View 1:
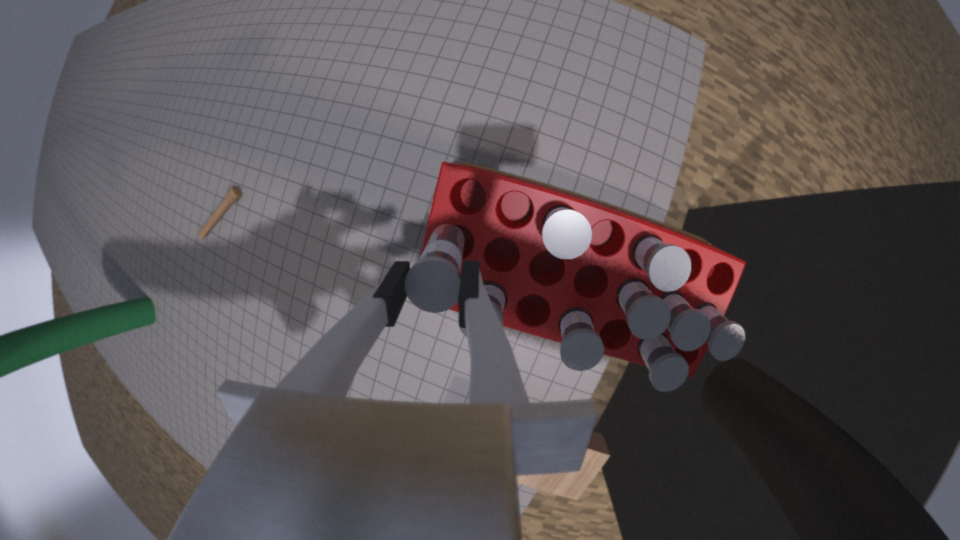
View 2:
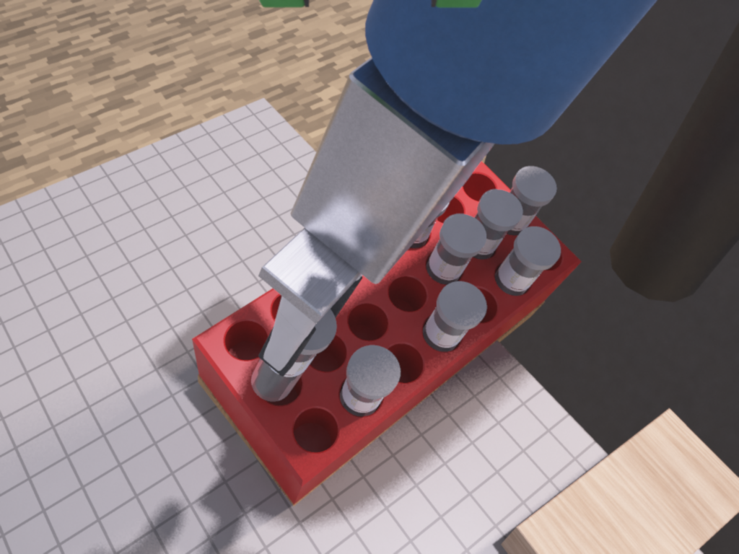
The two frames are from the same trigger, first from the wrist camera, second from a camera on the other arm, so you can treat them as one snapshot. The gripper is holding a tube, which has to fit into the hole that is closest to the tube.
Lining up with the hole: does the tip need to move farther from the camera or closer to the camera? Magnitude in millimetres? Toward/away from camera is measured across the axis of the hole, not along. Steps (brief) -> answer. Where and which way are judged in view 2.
View 2: tip at (271, 382), hole at (280, 383)
View 1: tip at (447, 239), hole at (456, 242)
Let g be the gap along the axis, d the offset away from view 2's camera, and s the offset to the right in view 2
s ≈ -4.7 mm
In view 2 it looks 0.1 mm out along the axis: 0.31 g + 0.95 d + 0.02 s = 0.1
In view 1 it looks 3.1 mm out along the axis: 0.3 g - 0.94 d + 0.14 s = 3.1
Solving: g = 6.5 mm, d = -1.9 mm
Answer: 1.9 mm farther

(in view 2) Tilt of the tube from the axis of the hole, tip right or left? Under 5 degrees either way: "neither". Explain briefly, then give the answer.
Tip at (271, 382)
10 mm back along its center line: (275, 375)
If it were straight, that would be at (272, 375)
The difference has a component of 3.6 px right
At about 2.02 px/mm, that's 3.6 / 2.02 = 1.8 mm
Its rear end leans asin(1.8 / 10) = 10° that way, so its tip points left
Answer: left

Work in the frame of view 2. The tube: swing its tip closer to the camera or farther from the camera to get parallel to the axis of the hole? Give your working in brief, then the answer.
Tip at (271, 382)
10 mm back along its center line: (275, 375)
If it were straight, that would be at (272, 375)
The difference has a component of 1.4 px farther from the camera
At about 1.93 px/mm, that's 1.4 / 1.93 = 0.7 mm
Its rear end leans asin(0.7 / 10) = 4° that way, so its tip points closer to the camera
Answer: farther

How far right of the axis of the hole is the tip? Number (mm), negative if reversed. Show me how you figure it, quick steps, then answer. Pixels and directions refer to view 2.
Tip at (271, 382), hole at (280, 383)
Gap along the axis ≈ 6.5 mm
Pushed straight in, it lands at (271, 386)
Its miss has a component of 9.1 px left
Scale that way ≈ 1.93 px/mm
Offset = 9.1 / 1.93 = 4.7 mm
Answer: -4.7

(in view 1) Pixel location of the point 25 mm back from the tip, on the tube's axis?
(443, 252)

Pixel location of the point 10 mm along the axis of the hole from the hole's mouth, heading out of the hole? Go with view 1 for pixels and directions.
(453, 245)

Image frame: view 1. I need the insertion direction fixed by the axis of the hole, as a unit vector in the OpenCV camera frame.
[0.16, -0.27, 0.95]

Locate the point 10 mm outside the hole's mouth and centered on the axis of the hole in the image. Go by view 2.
(281, 377)

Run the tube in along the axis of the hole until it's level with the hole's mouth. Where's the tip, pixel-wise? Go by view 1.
(450, 237)

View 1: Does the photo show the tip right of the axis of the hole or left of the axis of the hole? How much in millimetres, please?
4.1 mm left
